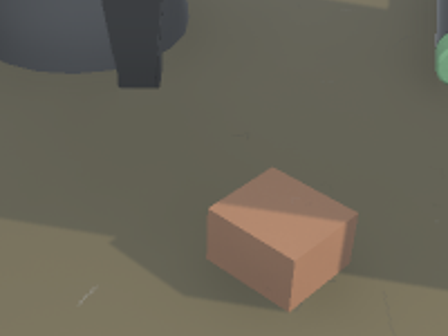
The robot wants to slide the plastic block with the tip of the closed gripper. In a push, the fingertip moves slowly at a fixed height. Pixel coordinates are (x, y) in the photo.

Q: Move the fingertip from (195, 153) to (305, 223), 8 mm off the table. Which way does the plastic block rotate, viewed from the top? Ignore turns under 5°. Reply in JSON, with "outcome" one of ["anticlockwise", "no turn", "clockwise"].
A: {"outcome": "clockwise"}
